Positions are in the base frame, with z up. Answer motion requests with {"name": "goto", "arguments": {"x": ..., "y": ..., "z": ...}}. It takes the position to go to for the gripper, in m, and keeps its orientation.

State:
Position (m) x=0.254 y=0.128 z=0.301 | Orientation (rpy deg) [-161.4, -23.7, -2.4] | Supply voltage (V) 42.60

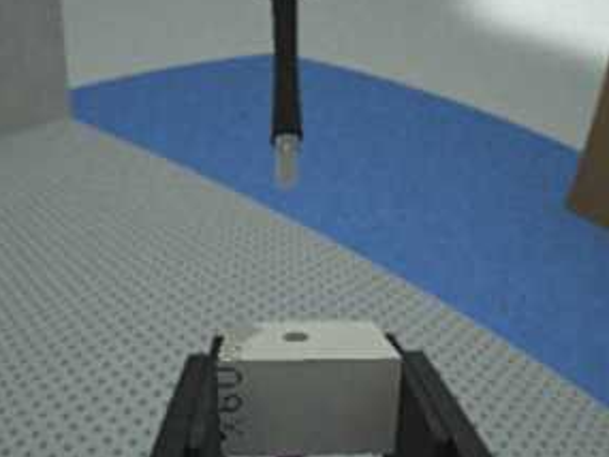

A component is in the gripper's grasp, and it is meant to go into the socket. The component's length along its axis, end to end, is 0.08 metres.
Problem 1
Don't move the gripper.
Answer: {"name": "goto", "arguments": {"x": 0.254, "y": 0.128, "z": 0.301}}
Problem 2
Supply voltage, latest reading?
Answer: 42.60 V
